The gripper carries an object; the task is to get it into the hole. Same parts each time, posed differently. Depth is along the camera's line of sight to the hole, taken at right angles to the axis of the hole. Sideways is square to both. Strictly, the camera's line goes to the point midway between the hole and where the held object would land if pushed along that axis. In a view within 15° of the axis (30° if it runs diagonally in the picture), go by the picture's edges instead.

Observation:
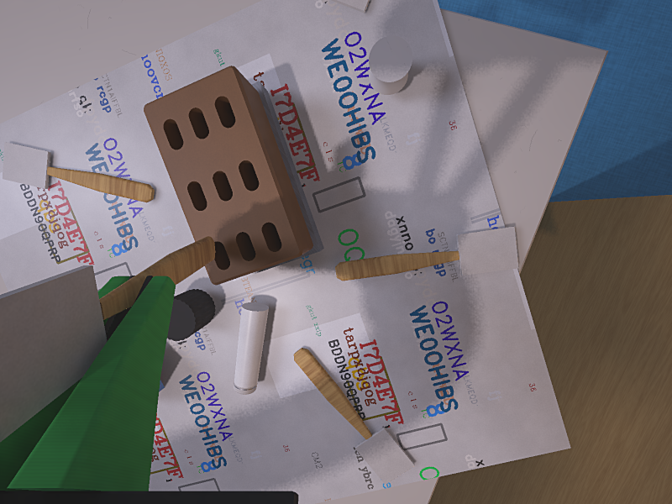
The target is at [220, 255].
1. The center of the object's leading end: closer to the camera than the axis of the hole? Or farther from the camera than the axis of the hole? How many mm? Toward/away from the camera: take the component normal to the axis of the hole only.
0.6 mm farther
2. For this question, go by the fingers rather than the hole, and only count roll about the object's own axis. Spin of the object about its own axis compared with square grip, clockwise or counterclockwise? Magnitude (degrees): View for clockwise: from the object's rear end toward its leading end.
0 degrees
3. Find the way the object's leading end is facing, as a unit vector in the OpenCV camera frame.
[0.00, -0.23, 0.97]

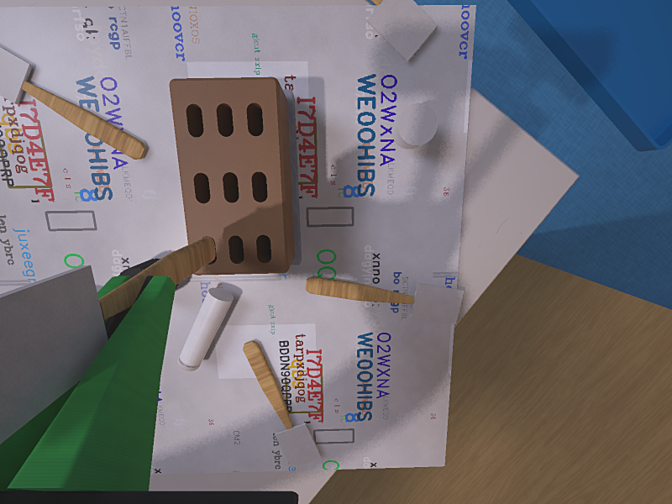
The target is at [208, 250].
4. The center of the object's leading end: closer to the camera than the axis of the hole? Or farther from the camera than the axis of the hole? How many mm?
7.6 mm closer
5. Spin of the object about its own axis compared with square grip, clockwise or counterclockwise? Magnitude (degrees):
2 degrees counterclockwise
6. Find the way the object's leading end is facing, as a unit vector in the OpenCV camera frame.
[0.00, -0.23, 0.97]

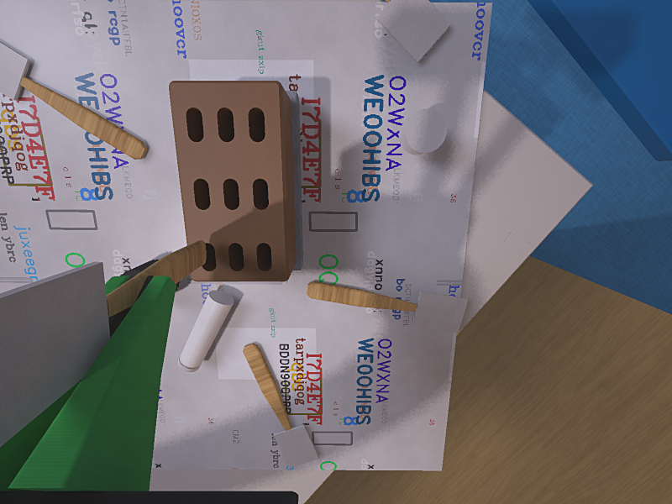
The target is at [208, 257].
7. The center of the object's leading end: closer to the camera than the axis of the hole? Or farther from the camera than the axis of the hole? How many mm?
2.9 mm closer
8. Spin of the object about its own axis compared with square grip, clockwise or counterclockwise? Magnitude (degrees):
3 degrees clockwise
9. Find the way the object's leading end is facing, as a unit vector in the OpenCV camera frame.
[-0.08, -0.20, 0.98]

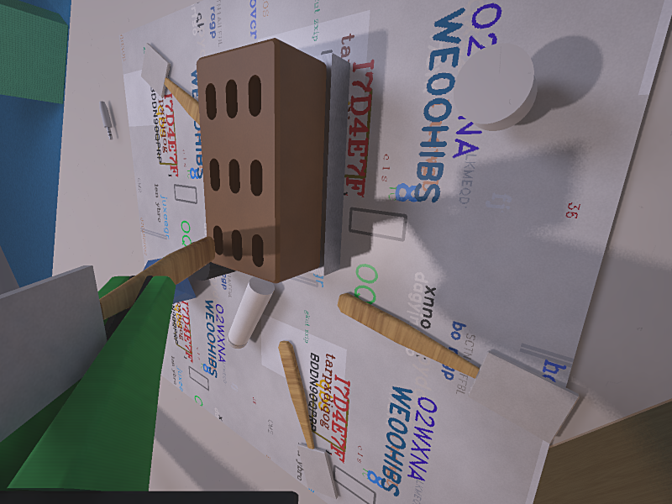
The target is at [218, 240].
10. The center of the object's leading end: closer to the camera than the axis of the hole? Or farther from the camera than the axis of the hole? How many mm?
1.0 mm farther
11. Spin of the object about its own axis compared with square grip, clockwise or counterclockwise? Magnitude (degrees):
0 degrees
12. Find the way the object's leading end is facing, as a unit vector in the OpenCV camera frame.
[0.00, -0.23, 0.97]

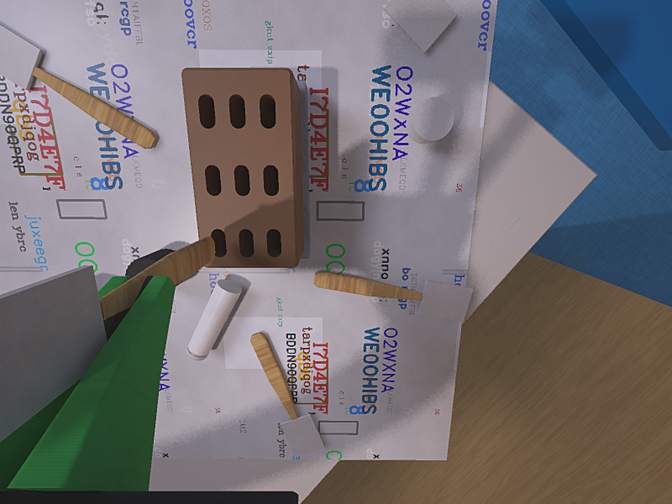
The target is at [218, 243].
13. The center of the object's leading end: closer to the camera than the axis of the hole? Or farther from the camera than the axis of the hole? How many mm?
0.0 mm
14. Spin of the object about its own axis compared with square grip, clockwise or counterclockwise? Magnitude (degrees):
0 degrees
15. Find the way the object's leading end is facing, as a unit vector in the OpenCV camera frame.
[0.00, -0.23, 0.97]

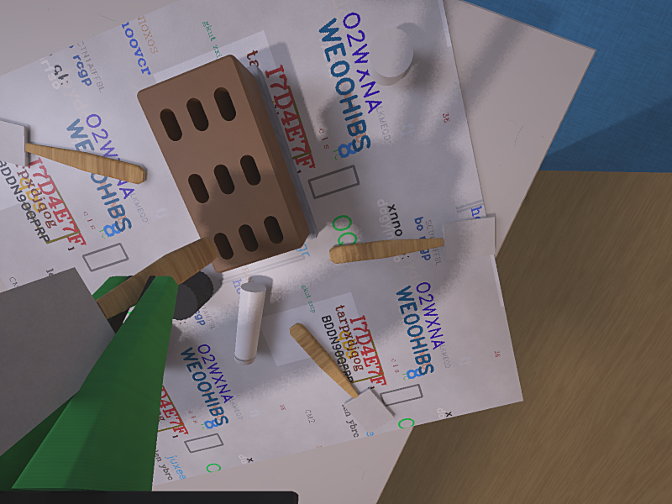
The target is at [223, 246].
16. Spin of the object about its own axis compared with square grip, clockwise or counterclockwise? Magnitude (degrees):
21 degrees counterclockwise
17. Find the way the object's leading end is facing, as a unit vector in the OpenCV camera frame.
[0.00, -0.23, 0.97]

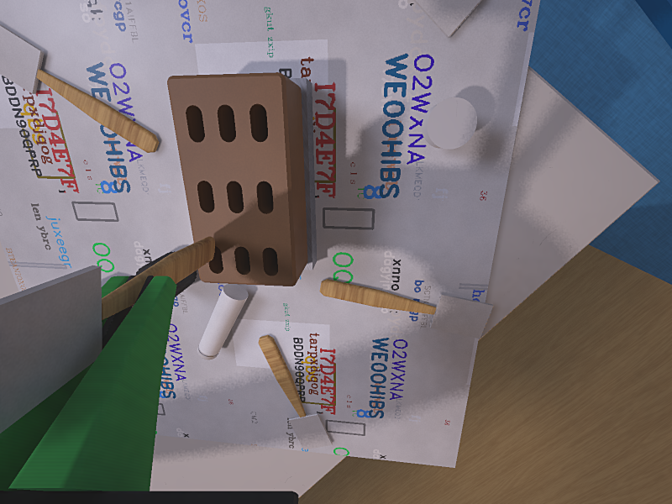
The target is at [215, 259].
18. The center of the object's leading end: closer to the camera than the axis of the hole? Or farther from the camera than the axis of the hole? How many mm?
5.3 mm closer
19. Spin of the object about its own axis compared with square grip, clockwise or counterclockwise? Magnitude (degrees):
9 degrees clockwise
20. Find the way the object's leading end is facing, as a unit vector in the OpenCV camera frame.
[0.00, -0.23, 0.97]

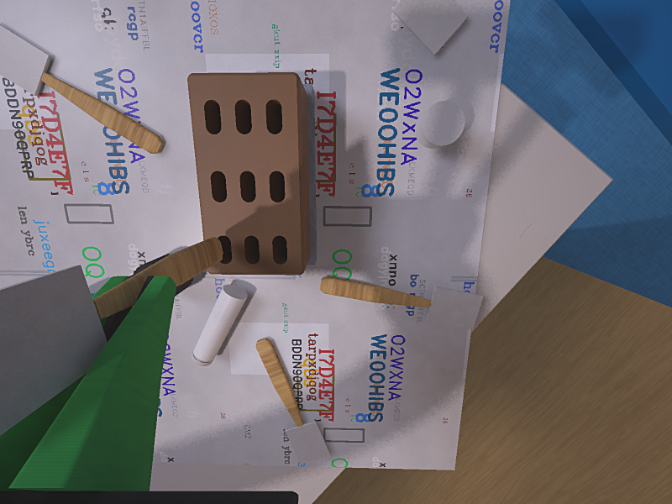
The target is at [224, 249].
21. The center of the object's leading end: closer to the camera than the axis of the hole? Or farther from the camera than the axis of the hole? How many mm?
1.7 mm closer
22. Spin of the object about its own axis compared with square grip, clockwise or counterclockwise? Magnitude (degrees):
9 degrees counterclockwise
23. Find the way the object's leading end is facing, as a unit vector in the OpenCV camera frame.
[0.06, -0.23, 0.97]
